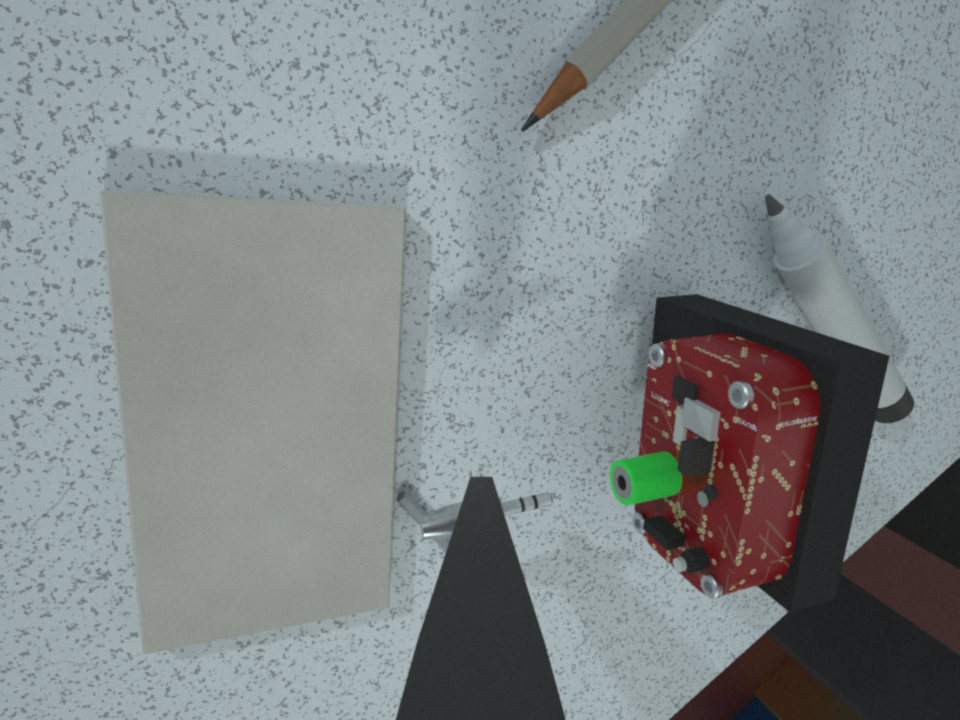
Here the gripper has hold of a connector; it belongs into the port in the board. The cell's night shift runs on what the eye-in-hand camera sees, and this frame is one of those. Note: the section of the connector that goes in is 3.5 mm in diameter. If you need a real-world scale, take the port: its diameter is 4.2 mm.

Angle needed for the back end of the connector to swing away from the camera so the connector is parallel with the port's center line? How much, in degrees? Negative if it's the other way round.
-7

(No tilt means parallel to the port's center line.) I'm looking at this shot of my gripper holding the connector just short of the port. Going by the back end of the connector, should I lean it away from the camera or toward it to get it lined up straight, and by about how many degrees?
Toward the camera, 7°

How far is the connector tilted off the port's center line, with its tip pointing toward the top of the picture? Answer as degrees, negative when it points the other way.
1

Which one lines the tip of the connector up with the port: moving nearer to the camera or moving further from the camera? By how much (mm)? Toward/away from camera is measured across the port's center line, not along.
0 mm
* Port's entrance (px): (621, 482)
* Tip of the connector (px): (550, 498)
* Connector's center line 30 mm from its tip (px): (437, 524)
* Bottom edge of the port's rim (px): (623, 490)
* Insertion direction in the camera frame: [0.92, -0.11, 0.37]
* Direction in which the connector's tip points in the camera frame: [0.95, -0.16, 0.26]
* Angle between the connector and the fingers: 73°
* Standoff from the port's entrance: 22 mm
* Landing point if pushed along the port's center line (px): (621, 483)
